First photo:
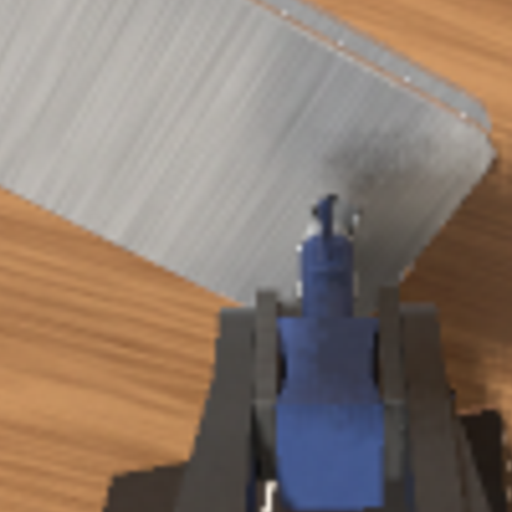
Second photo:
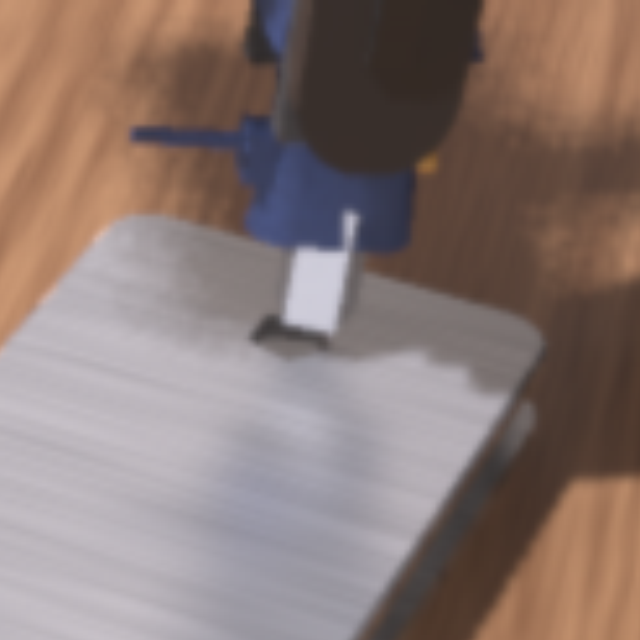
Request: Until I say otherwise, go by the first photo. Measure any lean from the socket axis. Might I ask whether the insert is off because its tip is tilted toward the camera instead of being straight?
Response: Yes
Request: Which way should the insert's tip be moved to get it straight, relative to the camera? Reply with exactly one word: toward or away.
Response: away
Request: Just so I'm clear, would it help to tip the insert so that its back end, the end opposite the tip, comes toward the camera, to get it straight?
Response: Yes
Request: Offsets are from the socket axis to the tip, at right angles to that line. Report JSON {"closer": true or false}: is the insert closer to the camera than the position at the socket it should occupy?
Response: {"closer": false}
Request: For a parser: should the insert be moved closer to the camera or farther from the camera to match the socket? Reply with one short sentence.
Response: It should be moved closer to the camera.
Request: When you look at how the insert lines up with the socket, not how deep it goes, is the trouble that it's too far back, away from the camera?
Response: Yes
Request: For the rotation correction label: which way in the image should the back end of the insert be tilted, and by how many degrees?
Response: Left, 3.5°
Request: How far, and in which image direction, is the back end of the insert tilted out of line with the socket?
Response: 3.5° to the right
